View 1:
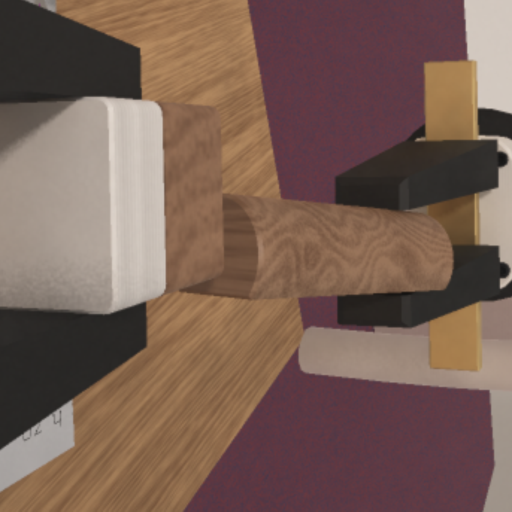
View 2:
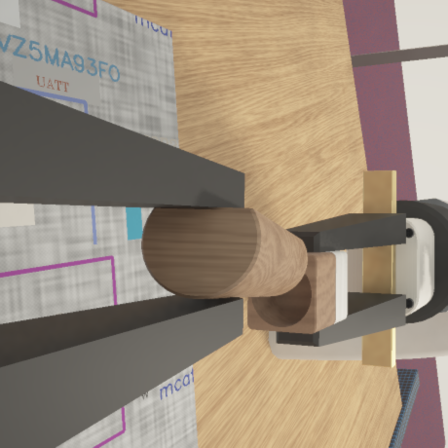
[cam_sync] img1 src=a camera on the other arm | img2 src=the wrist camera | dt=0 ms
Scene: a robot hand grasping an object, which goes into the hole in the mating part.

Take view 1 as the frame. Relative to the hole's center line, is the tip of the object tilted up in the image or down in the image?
up
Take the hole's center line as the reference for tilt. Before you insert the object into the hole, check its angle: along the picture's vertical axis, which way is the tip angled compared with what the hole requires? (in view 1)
Up
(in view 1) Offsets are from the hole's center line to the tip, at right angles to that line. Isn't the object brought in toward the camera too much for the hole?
Yes
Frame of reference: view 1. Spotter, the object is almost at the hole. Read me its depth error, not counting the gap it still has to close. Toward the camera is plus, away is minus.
+1.6 mm
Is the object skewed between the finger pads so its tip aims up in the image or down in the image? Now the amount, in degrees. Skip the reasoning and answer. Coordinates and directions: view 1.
up, 8°
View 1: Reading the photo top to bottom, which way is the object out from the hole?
Toward the bottom
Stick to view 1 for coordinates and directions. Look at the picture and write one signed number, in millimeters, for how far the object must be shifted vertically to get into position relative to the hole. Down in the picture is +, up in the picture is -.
-11.6 mm
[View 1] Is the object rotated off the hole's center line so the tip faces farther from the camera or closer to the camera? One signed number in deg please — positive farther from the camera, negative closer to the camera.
18
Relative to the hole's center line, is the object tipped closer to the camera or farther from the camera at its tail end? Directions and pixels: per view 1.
closer
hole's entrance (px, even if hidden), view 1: [148, 191]
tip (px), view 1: [214, 258]
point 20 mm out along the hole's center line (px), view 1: [218, 184]
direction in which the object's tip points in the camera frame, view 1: [-0.57, -0.12, -0.81]
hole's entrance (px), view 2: [280, 293]
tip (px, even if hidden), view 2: [271, 259]
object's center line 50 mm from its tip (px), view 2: [212, 242]
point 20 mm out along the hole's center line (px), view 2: [241, 303]
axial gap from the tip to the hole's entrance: 11.4 mm
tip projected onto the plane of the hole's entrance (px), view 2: [291, 257]
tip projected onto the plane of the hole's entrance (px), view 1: [173, 270]
